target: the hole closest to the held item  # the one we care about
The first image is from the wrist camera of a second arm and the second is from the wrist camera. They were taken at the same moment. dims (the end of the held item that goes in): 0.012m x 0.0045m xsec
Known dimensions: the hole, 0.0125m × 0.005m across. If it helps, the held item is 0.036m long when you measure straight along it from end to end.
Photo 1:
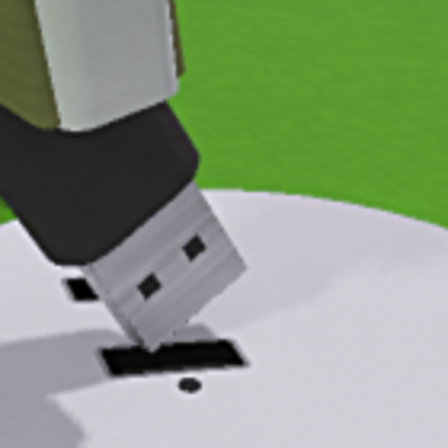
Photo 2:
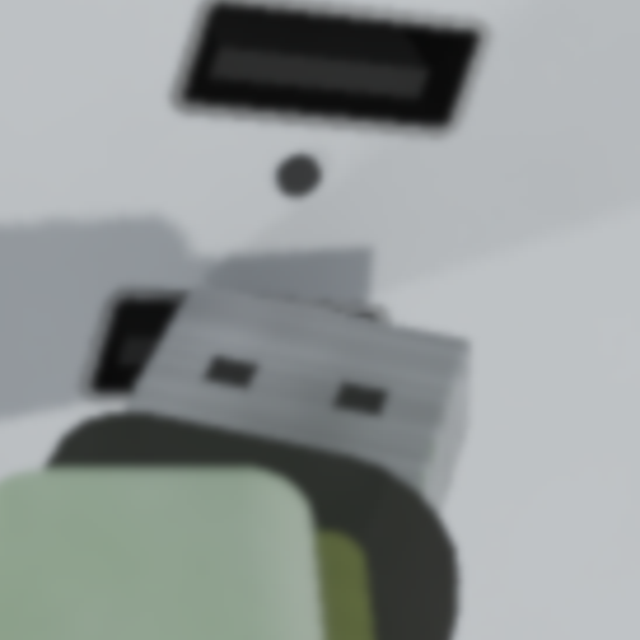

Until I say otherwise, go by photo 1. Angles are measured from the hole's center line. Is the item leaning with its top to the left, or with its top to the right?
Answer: Top to the left
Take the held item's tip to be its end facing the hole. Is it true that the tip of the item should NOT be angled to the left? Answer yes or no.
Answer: no
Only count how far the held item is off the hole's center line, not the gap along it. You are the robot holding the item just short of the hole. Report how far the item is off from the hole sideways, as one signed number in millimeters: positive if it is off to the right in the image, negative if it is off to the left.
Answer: +1.0 mm
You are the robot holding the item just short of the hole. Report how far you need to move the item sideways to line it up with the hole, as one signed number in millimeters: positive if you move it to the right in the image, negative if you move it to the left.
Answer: -1.0 mm
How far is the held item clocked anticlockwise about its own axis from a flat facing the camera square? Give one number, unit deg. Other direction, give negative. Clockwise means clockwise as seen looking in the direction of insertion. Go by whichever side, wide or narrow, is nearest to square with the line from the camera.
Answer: 15
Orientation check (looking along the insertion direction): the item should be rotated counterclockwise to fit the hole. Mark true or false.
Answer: False
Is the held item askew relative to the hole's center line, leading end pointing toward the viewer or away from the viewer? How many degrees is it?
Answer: 13 deg away
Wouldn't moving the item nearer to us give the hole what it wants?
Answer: Yes
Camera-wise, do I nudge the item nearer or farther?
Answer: nearer
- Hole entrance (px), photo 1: [172, 357]
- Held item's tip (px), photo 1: [188, 304]
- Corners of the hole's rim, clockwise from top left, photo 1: [98, 349], [229, 339], [246, 366], [112, 376]
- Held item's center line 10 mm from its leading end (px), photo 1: [135, 224]
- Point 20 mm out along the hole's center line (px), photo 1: [190, 150]
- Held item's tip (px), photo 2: [328, 356]
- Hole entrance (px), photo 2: [236, 352]
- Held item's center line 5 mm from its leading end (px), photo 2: [298, 426]
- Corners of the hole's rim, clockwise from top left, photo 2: [117, 295], [383, 313], [350, 406], [86, 392]
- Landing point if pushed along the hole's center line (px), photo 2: [301, 297]
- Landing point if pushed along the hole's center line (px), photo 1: [185, 339]
